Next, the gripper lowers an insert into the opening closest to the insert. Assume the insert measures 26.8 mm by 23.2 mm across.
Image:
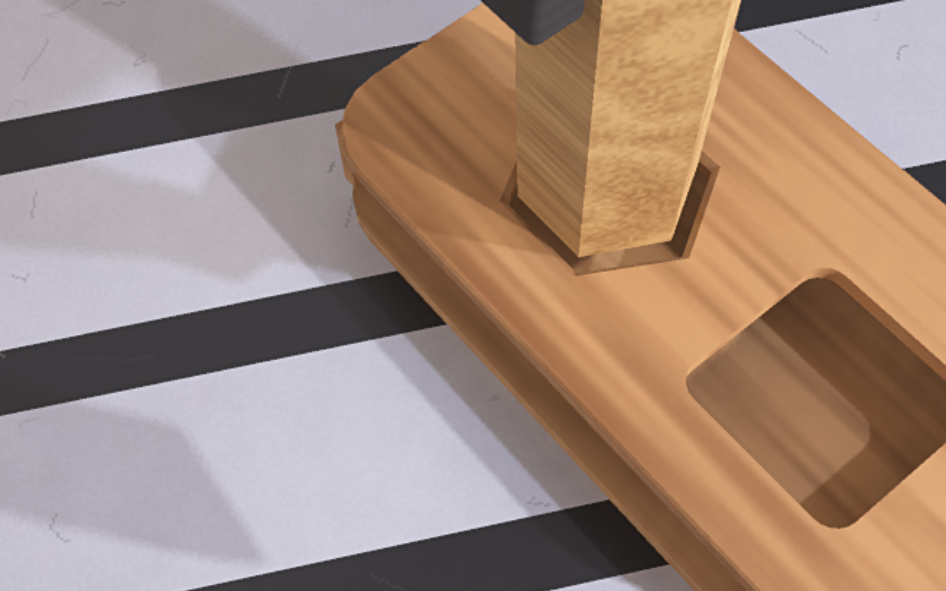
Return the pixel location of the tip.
(607, 179)
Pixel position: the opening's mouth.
(610, 183)
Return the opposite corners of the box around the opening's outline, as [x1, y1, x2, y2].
[511, 105, 709, 267]
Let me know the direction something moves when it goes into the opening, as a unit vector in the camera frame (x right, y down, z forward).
[0.03, 0.38, 0.93]
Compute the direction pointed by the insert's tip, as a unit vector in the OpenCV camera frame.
[0.07, 0.33, 0.94]
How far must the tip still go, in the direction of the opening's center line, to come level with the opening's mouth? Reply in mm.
2.0 mm
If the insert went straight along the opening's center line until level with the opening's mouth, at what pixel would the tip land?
(606, 188)
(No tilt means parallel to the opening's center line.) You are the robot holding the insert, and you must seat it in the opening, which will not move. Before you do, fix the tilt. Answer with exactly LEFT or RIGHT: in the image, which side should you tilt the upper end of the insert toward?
RIGHT
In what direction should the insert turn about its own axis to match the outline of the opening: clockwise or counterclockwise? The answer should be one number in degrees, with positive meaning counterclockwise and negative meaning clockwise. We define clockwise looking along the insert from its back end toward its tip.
0
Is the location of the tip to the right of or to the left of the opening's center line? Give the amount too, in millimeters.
left, 0.5 mm
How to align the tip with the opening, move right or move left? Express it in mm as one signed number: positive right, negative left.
0.5
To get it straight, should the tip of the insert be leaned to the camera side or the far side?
Lean it 3° to the camera side.
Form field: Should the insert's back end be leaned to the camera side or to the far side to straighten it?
The back end should be leaned 3° to the far side.
